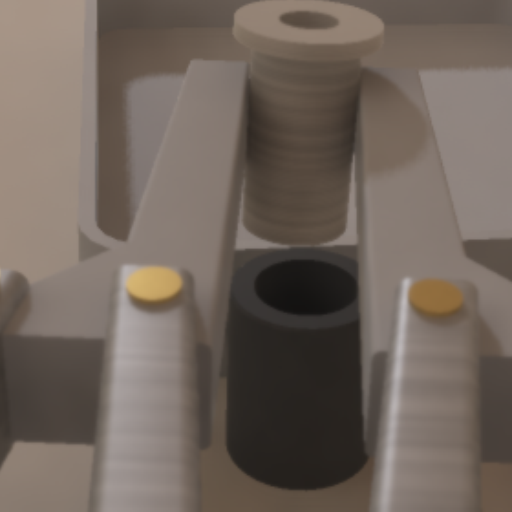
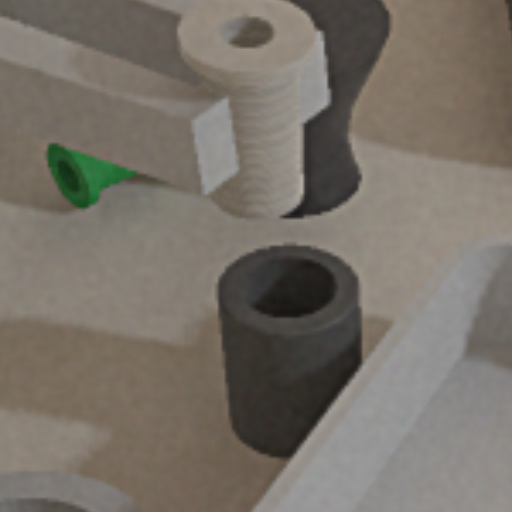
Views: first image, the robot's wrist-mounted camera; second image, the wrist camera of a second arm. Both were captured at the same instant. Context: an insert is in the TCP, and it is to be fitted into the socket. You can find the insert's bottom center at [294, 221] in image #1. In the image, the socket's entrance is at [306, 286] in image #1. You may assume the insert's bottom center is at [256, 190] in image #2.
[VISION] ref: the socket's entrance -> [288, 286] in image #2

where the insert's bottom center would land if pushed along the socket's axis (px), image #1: [290, 312]
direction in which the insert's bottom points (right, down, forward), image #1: [-0.07, 0.94, 0.33]
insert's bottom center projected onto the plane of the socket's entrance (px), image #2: [262, 263]
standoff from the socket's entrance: 13.0 mm
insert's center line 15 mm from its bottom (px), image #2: [251, 101]
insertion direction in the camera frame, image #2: [-0.09, 0.68, 0.73]
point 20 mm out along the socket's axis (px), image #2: [280, 171]

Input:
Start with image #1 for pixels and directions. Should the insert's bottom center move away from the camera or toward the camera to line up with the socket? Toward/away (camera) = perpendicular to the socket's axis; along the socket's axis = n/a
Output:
away
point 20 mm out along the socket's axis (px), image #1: [312, 149]

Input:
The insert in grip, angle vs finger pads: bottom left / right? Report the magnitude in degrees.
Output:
2° left

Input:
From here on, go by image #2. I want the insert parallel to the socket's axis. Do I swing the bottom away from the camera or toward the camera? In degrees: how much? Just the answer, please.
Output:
3° toward

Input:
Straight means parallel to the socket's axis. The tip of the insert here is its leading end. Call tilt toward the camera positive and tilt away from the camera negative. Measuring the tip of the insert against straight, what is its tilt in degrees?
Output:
-3°
